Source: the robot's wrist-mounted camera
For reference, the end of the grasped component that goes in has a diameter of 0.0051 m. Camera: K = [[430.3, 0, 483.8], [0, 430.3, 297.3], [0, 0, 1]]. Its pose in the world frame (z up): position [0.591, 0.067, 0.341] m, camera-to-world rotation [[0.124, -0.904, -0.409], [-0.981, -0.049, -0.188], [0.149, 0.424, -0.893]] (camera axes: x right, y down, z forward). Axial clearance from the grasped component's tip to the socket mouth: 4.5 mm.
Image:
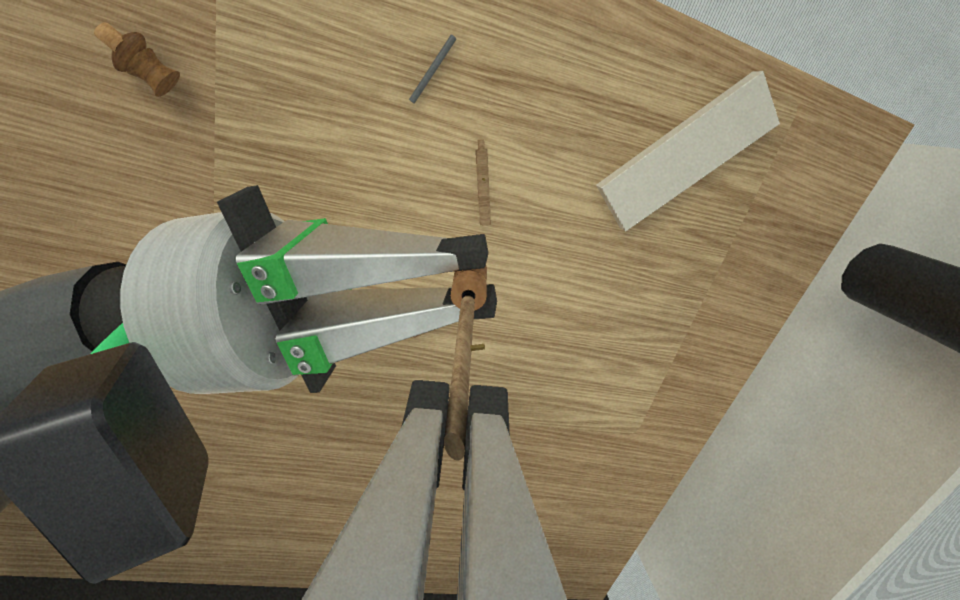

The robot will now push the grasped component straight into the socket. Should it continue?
Yes. It's lined up and straight, so slide it straight in.

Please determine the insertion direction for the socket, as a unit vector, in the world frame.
[0.09, -0.15, -0.98]

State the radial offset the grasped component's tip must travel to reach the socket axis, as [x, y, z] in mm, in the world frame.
[0.0, 0.0, 0.0]

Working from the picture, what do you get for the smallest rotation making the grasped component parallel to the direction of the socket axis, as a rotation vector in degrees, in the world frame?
[0, 0, 0]

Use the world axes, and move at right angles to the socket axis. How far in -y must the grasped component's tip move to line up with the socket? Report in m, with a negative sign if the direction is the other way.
0.0000

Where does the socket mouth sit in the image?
(468, 295)

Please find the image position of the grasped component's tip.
(467, 301)

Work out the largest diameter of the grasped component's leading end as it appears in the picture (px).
14 px

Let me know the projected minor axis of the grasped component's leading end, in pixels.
12 px

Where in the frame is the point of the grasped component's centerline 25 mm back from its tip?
(464, 341)

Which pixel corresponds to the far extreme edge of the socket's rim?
(467, 302)

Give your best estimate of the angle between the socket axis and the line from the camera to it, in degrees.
30 degrees

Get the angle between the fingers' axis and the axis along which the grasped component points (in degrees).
0 degrees

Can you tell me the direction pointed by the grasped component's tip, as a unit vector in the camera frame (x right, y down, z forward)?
[0.01, -0.49, 0.87]

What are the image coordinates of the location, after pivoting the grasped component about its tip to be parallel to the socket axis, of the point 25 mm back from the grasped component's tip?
(464, 341)

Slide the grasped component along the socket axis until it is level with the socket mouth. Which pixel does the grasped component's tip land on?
(468, 295)

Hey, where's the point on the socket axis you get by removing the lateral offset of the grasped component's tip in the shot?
(467, 301)
